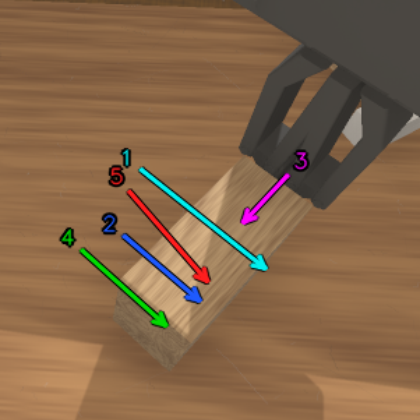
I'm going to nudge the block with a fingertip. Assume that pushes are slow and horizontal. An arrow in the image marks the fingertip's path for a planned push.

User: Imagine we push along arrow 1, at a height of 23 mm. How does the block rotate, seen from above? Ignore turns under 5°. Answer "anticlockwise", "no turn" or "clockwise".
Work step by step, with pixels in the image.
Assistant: The push goes from [141, 169] to [264, 267].
In the image, it goes mostly right.
The center of mass is at [205, 267]. Projected to the push's height, it's at [201, 272].
The push's line passes above the center of mass.
Pushing right, above the center of mass, turns it clockwise.
Answer: clockwise
